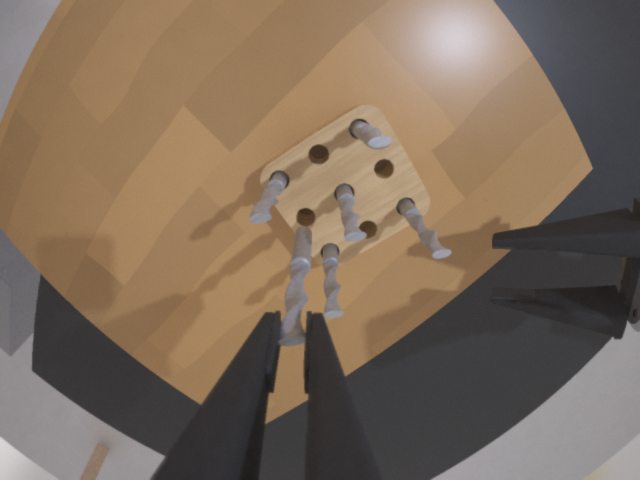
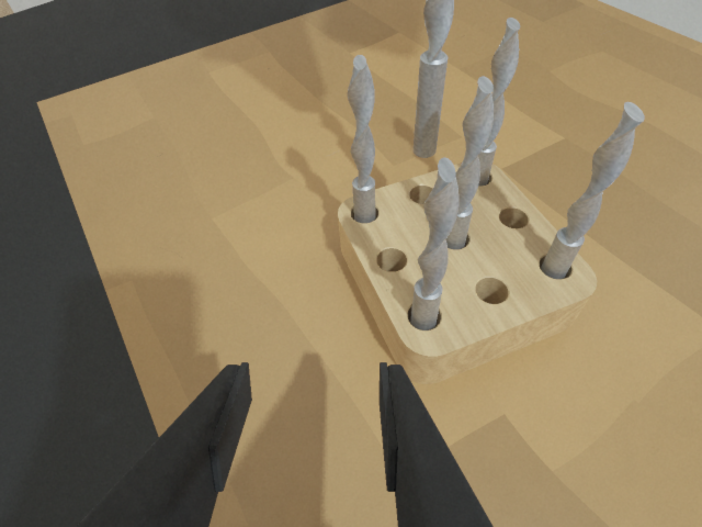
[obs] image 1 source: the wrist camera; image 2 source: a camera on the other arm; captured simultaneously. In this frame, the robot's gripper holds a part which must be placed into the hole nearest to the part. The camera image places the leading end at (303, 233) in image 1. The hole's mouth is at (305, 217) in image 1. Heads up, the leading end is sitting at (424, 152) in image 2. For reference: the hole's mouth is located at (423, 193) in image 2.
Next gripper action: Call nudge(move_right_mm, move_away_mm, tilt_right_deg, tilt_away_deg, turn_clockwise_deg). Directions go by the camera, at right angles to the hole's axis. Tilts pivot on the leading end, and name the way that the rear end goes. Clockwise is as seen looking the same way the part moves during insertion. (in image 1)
nudge(-0.1, -1.4, 0, 0, 0)
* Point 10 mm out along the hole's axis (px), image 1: (304, 222)
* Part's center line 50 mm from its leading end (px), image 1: (299, 273)
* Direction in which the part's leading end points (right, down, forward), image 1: [0.00, -0.39, 0.92]
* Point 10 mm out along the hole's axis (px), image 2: (424, 178)
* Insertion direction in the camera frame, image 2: [0.05, 0.61, 0.79]
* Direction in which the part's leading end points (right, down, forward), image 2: [0.05, 0.61, 0.79]
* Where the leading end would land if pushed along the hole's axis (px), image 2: (420, 193)
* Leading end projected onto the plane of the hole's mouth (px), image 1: (305, 219)
